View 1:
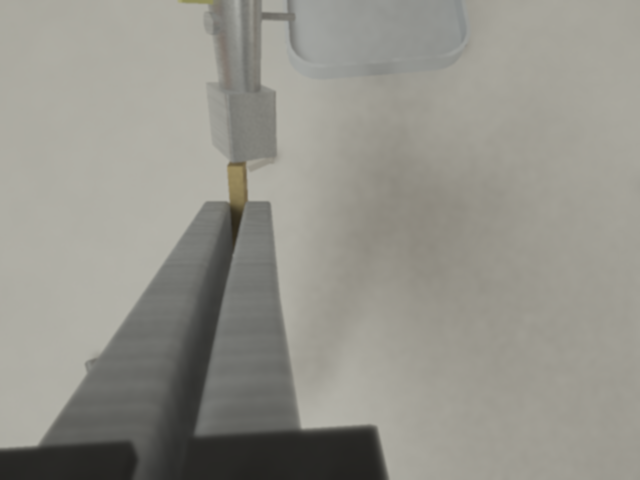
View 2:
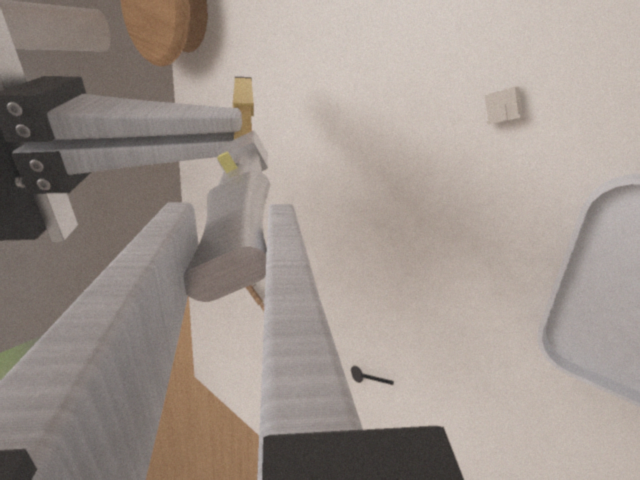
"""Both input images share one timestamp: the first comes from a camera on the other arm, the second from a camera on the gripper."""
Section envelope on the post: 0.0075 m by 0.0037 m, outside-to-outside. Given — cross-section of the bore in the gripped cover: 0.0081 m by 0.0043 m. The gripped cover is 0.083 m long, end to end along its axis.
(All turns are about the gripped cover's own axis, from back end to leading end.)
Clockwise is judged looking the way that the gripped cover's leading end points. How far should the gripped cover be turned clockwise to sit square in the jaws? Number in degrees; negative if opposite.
+27.6

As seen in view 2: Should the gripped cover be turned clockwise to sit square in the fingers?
Yes

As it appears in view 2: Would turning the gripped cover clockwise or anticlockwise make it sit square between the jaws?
Clockwise
